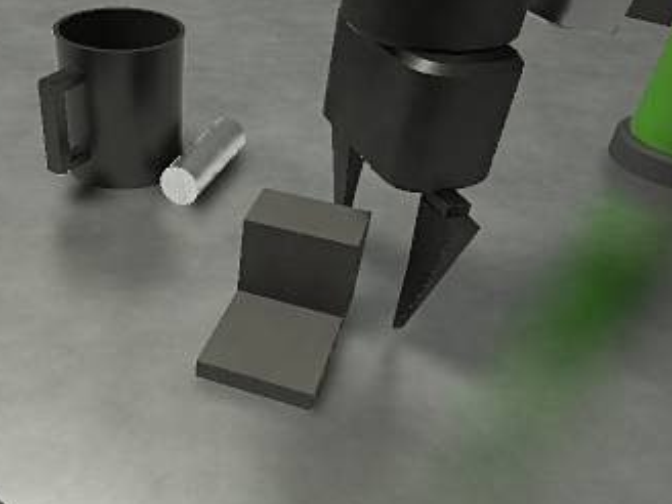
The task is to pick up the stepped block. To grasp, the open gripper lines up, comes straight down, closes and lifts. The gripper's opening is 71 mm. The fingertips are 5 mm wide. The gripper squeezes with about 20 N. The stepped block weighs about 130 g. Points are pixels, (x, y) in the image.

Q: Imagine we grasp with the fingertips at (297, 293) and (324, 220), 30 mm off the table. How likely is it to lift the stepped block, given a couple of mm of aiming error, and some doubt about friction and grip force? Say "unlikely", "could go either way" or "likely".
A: likely
